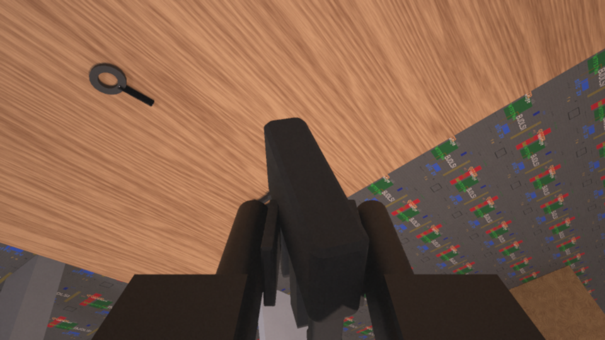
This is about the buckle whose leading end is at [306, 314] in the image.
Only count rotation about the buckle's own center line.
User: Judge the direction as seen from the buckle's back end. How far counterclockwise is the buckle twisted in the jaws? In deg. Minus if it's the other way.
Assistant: 15.5

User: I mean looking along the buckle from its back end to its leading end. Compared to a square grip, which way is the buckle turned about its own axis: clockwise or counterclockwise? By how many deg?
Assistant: 15.5° counterclockwise

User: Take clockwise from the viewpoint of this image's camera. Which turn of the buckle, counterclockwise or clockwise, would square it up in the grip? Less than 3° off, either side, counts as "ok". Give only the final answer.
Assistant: Clockwise

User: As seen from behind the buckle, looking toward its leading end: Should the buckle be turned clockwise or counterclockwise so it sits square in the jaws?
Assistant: Clockwise
